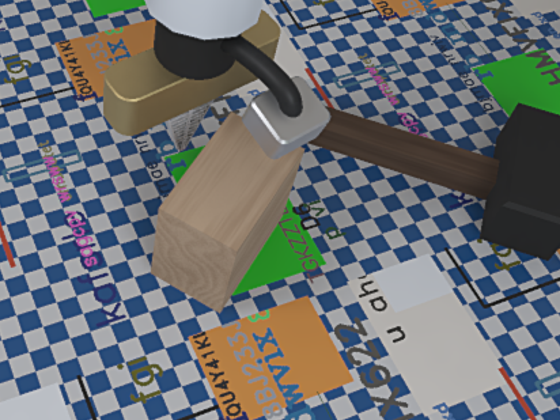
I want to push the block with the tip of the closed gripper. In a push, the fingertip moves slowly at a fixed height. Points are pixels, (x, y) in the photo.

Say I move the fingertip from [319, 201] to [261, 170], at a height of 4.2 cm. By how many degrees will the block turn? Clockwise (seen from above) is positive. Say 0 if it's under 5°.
-28

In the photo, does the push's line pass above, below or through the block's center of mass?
Above it

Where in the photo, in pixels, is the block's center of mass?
[225, 212]
